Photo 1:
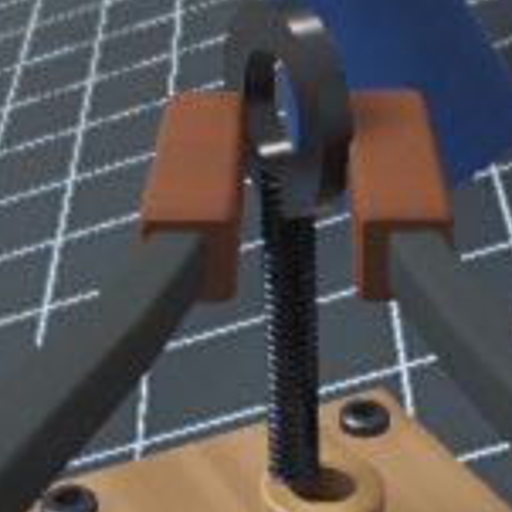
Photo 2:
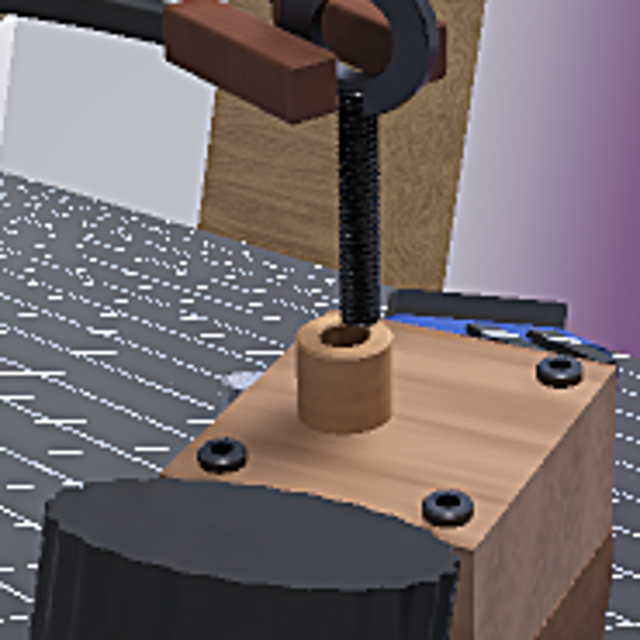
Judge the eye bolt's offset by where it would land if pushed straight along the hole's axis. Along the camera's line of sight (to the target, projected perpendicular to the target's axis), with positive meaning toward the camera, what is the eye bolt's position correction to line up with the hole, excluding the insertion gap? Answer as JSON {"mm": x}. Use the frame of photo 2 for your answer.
{"mm": 2}

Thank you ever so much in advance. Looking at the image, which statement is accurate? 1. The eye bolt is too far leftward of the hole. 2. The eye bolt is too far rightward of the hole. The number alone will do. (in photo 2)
2
